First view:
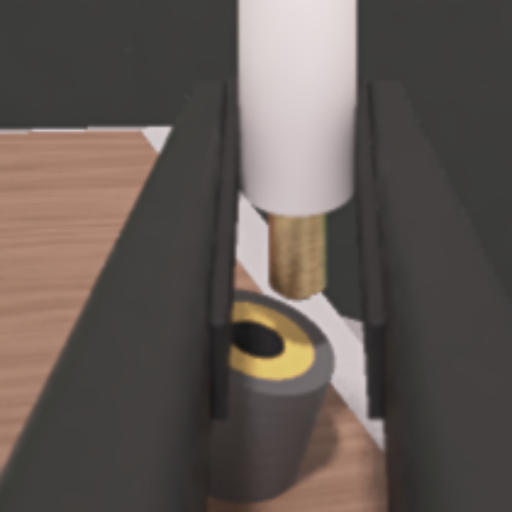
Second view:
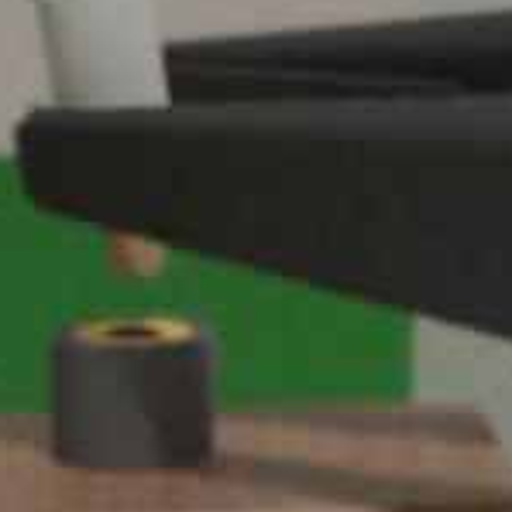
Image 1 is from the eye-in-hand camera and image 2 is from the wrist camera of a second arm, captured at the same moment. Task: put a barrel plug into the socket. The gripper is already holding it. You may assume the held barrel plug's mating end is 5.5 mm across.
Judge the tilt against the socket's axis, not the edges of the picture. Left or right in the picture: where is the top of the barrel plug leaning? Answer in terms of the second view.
Left
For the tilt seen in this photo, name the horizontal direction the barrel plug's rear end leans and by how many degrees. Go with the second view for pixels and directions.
Left, 8°
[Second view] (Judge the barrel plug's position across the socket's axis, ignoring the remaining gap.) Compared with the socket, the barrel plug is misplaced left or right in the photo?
Right
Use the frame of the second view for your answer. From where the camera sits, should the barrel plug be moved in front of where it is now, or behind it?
in front
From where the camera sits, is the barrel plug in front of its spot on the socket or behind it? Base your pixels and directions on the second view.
behind
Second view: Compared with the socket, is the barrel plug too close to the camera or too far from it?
Too far
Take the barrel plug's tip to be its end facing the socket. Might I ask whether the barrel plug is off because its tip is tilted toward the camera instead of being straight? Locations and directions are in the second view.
No
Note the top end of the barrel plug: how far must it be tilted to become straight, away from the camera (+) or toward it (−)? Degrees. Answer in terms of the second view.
15°
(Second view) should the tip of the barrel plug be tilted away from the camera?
no
